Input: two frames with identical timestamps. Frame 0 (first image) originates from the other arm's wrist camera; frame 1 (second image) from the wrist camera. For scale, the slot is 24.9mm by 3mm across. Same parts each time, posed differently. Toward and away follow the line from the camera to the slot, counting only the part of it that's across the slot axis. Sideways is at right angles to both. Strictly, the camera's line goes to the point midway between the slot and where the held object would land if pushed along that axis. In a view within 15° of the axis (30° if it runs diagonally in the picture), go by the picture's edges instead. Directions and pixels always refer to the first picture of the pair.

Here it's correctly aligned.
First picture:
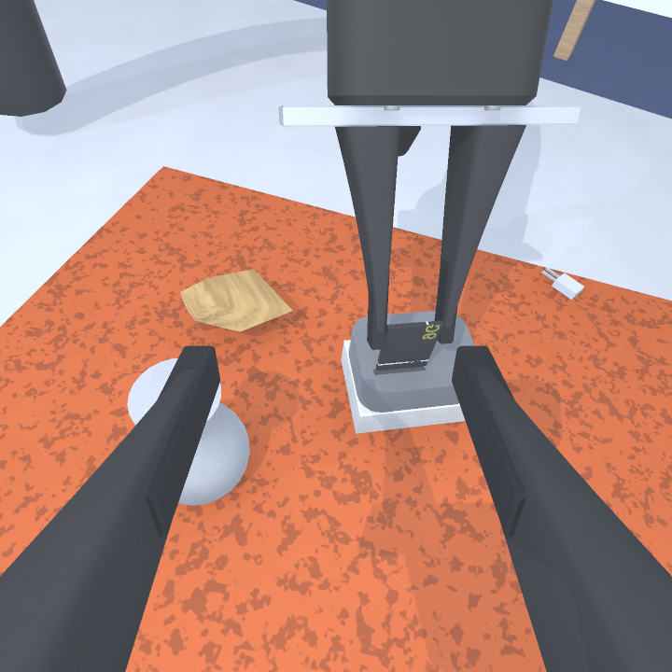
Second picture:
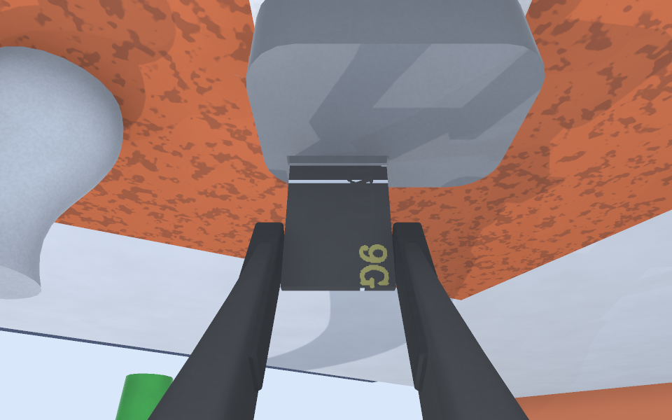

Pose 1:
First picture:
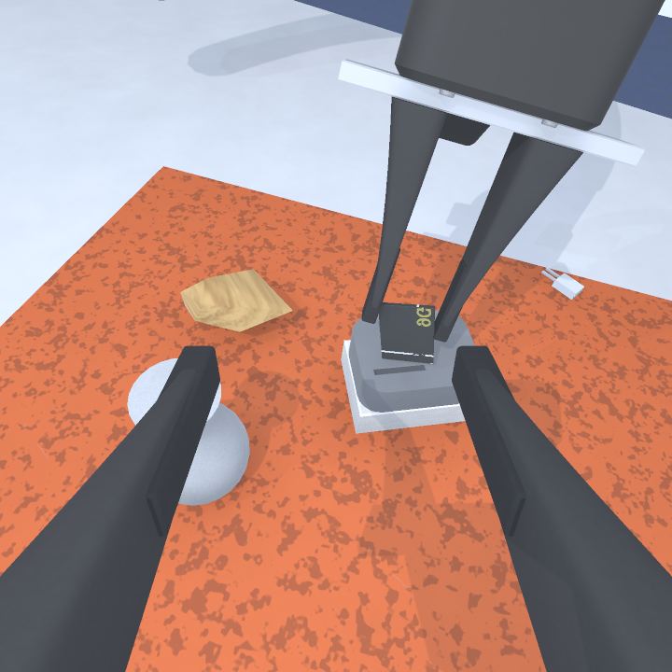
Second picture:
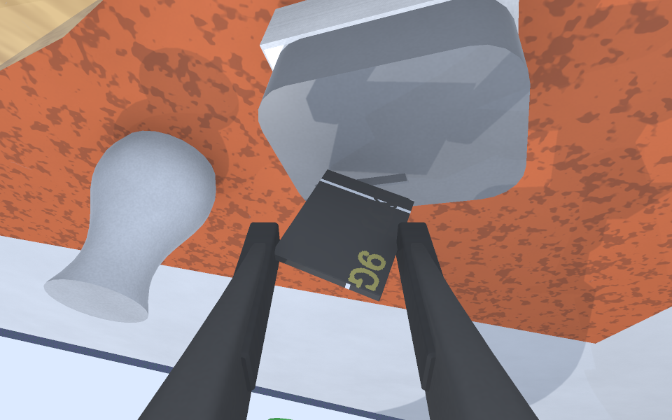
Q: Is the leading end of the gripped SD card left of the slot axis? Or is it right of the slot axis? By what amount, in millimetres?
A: right, 2 mm
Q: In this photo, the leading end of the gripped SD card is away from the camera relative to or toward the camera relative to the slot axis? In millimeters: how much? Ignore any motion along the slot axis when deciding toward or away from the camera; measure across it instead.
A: away, 4 mm
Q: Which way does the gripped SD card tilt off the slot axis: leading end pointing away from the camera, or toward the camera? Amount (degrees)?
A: toward, 9°
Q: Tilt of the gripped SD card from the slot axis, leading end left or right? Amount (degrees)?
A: right, 15°

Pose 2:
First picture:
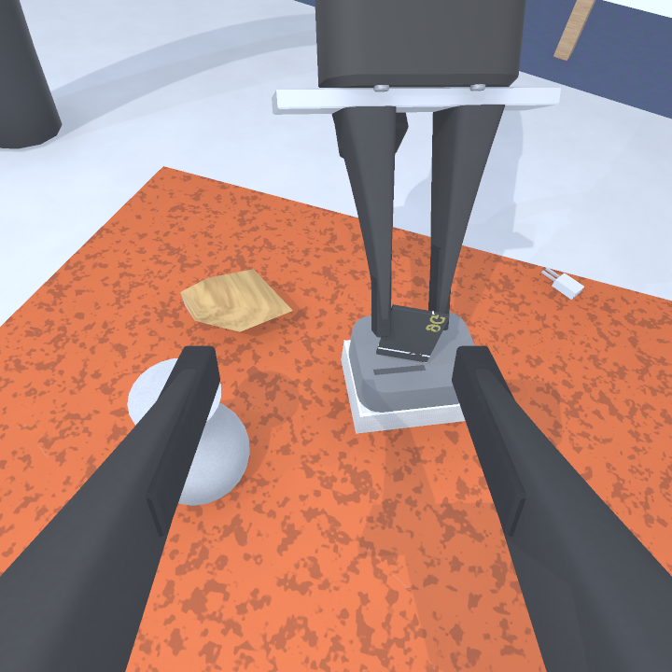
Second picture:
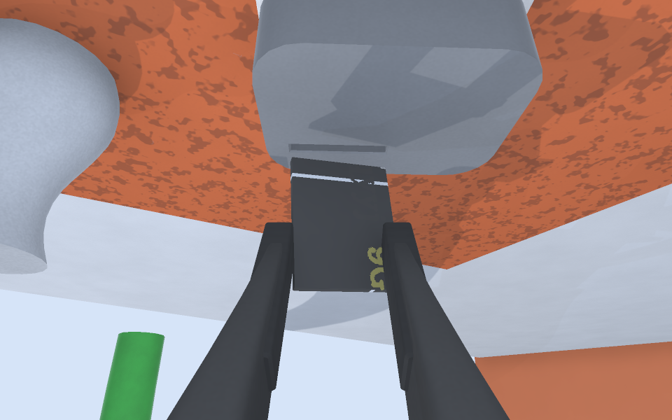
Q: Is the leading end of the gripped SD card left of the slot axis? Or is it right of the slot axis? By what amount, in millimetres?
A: left, 1 mm
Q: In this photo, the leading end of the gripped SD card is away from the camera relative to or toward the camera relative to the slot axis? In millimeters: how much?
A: away, 2 mm
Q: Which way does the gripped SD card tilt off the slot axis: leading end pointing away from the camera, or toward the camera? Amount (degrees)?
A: toward, 3°
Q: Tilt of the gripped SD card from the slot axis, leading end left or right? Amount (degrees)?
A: left, 3°

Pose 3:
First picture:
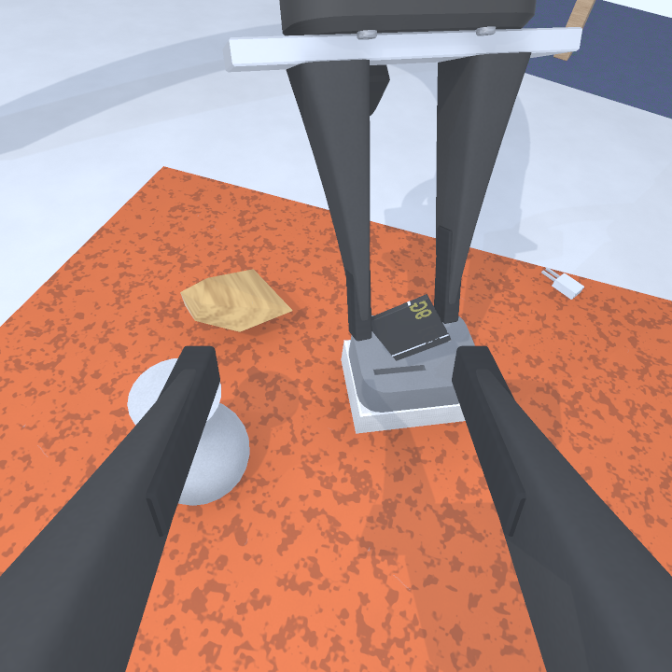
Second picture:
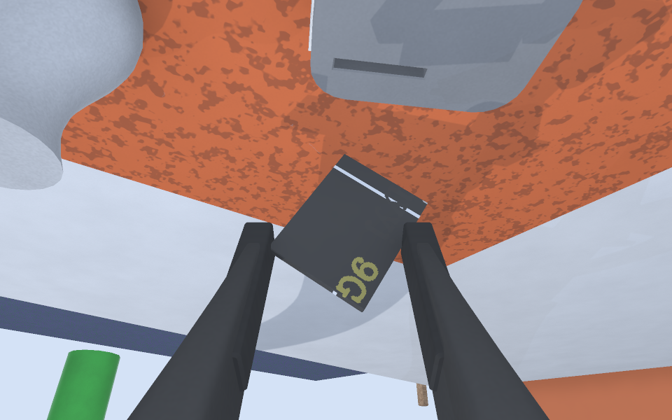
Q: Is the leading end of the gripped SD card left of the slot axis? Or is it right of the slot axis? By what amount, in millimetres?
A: right, 6 mm
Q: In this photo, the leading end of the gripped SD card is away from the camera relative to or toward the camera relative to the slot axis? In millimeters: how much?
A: toward, 7 mm
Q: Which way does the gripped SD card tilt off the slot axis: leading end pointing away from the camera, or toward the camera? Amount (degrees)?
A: away, 18°
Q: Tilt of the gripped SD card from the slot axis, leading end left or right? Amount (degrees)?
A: right, 26°

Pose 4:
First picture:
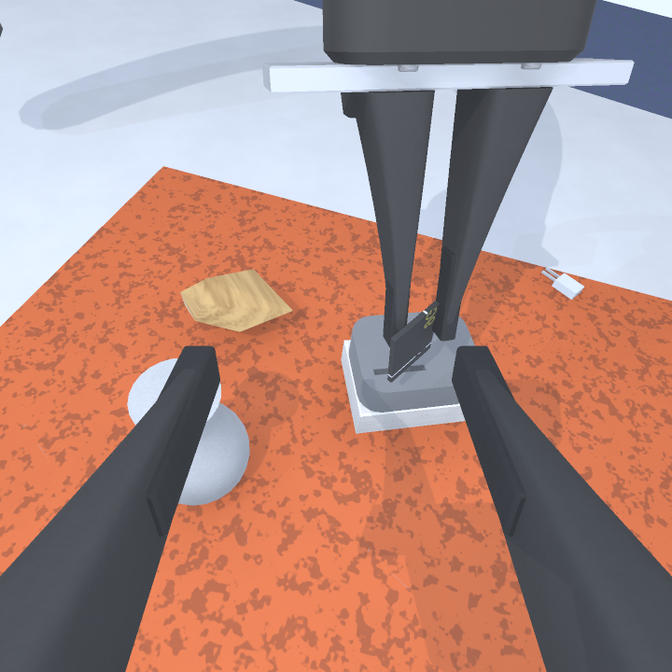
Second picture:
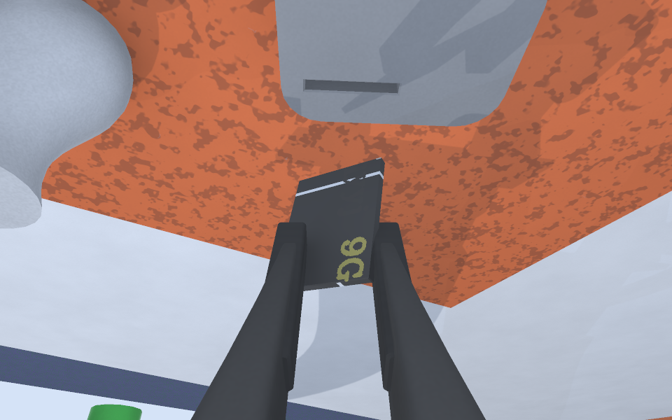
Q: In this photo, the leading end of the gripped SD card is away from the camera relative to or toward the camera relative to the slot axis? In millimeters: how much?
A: toward, 10 mm
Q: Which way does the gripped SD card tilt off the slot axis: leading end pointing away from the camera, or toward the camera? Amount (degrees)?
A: away, 6°
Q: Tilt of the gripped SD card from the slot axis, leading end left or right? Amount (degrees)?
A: right, 6°

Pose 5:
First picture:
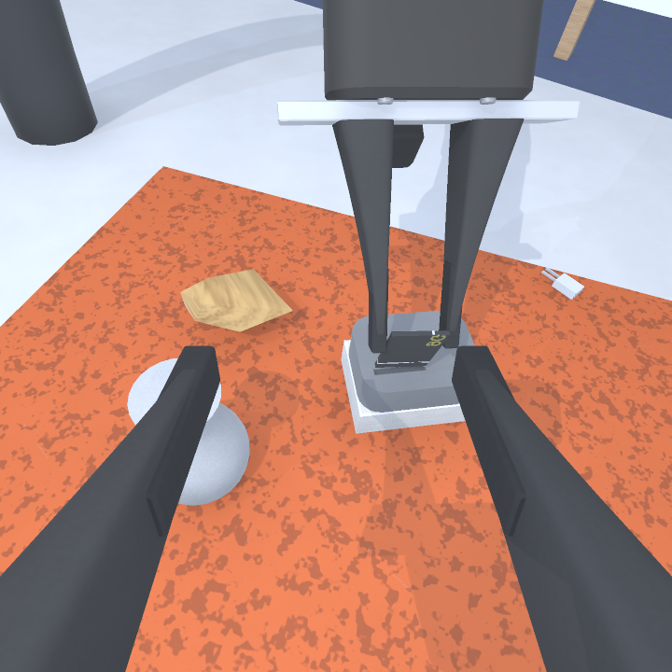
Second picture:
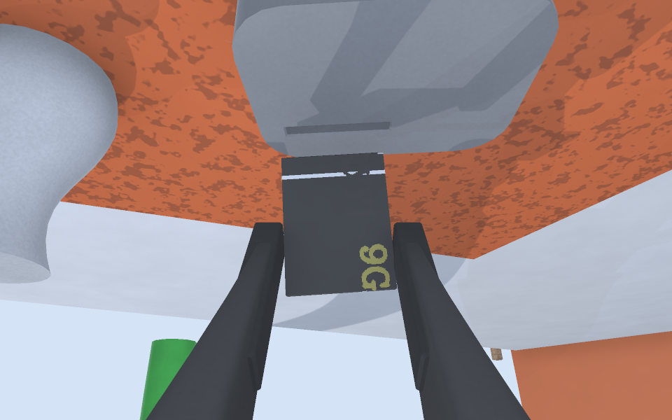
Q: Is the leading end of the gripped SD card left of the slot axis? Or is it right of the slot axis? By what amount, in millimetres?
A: left, 1 mm
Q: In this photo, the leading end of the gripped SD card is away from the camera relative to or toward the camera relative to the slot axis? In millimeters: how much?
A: toward, 2 mm
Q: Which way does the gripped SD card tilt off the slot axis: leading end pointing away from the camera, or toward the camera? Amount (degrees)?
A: away, 8°
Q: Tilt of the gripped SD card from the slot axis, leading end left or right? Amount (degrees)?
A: left, 7°
